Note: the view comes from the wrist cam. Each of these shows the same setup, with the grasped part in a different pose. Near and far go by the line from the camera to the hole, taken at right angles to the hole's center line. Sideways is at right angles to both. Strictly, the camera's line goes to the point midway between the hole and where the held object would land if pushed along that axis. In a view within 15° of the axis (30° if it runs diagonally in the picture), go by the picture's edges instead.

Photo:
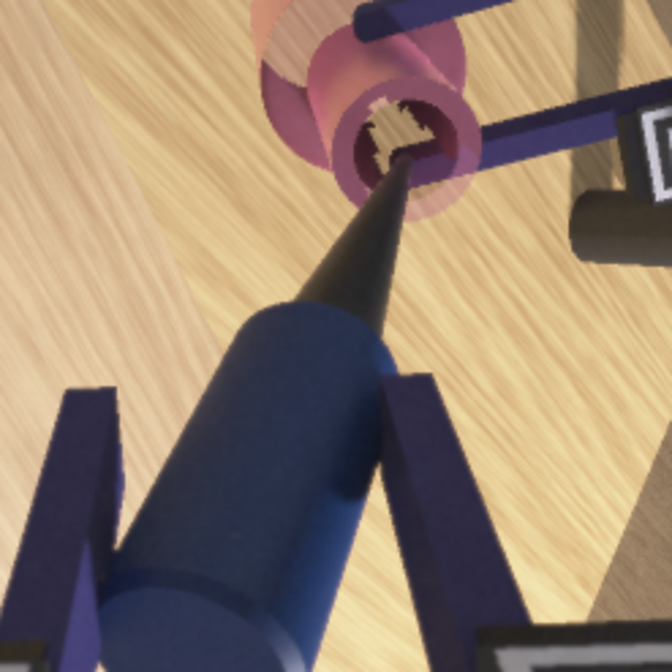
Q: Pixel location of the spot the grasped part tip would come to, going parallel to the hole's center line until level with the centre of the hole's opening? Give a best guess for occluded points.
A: (394, 142)

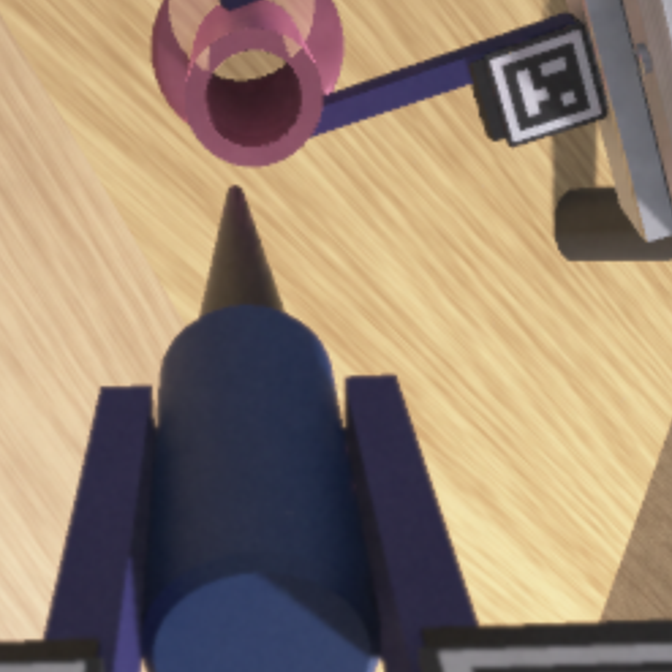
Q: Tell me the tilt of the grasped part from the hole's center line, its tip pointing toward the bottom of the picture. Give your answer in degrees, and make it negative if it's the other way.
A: -7
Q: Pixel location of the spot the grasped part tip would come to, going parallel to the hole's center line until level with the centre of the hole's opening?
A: (234, 157)

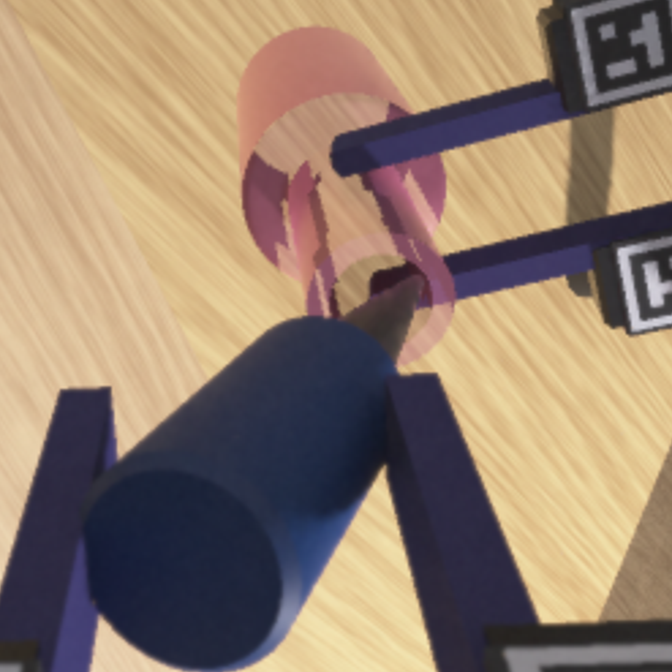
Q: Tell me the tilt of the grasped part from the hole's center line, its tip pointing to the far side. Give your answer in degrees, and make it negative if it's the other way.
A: 14
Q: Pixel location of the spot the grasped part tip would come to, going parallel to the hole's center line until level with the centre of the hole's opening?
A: (411, 272)

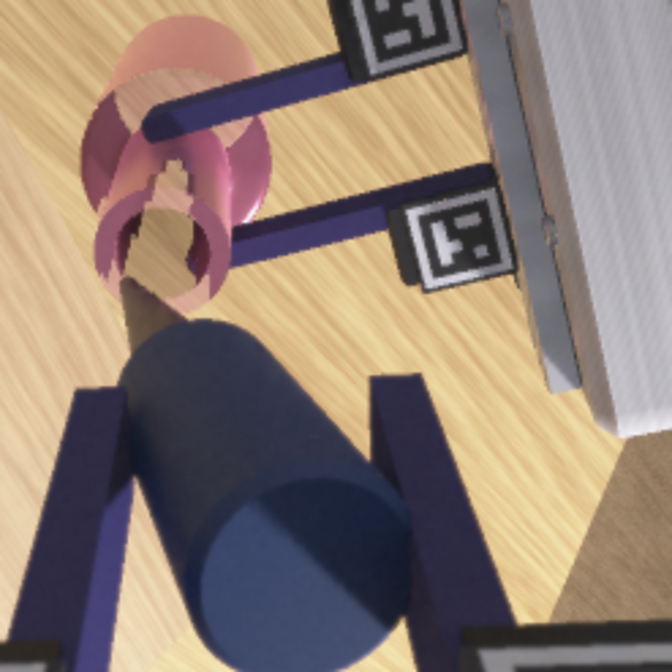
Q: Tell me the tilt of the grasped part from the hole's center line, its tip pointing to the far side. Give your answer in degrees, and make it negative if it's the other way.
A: 9
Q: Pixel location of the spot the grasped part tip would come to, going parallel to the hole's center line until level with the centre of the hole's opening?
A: (134, 250)

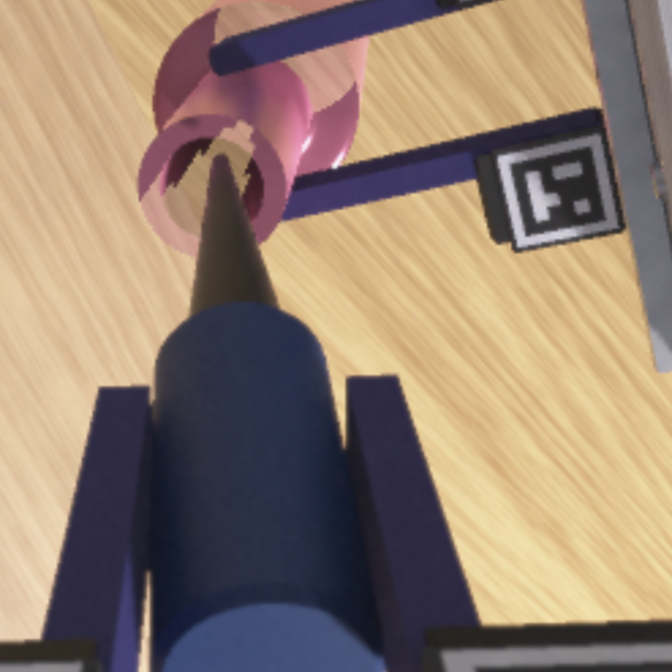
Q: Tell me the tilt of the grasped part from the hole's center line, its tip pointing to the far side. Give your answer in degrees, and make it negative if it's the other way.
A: -4
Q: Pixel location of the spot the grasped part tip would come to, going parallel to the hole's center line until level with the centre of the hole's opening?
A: (222, 156)

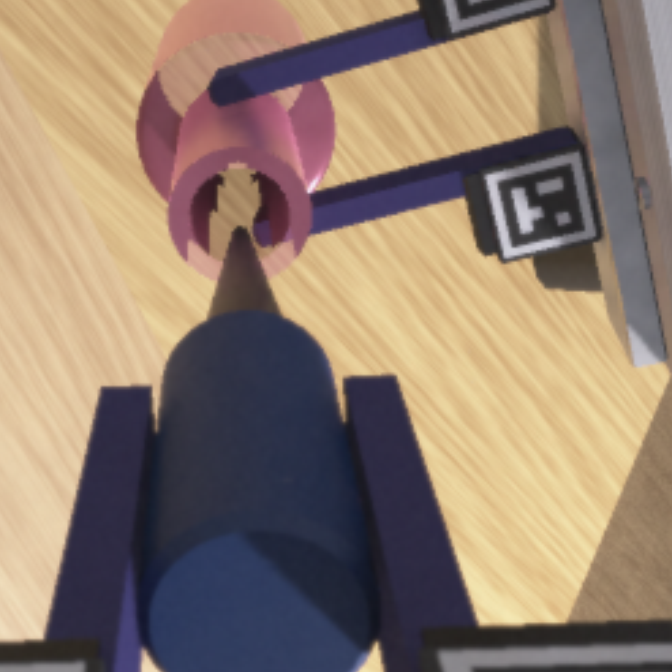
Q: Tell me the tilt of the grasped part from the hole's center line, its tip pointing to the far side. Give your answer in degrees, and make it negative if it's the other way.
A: 0
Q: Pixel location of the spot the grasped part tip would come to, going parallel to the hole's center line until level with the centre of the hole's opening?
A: (239, 217)

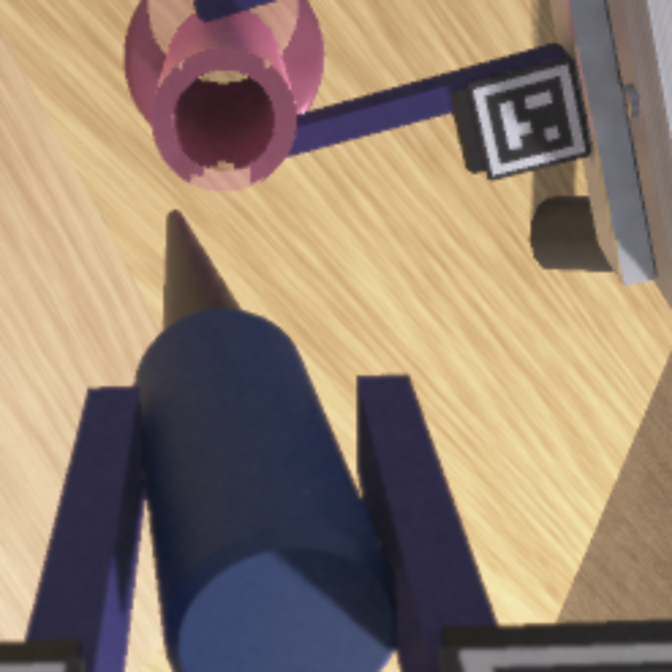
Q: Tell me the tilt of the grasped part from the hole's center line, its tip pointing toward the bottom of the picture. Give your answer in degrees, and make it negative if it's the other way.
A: -2
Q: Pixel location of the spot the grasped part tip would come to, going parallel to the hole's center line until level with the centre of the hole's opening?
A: (178, 193)

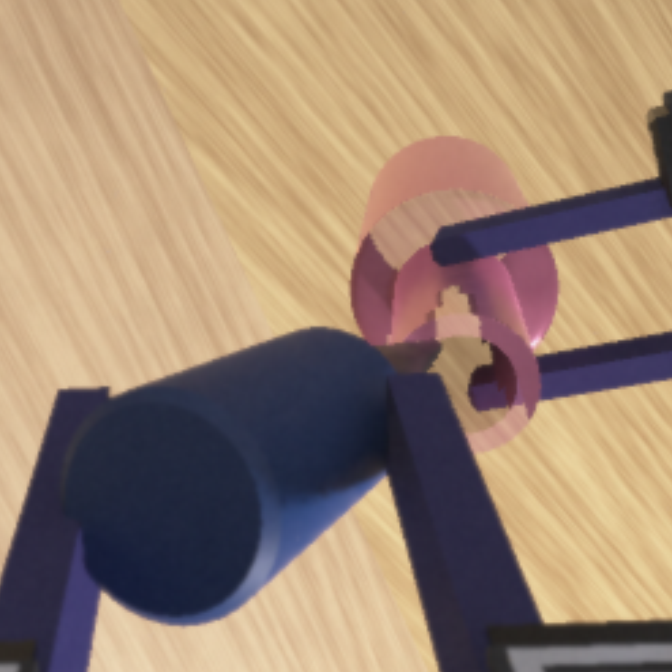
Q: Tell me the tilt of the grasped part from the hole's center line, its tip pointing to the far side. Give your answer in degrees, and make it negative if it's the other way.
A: 11
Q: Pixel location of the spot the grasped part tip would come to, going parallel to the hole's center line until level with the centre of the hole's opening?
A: (433, 340)
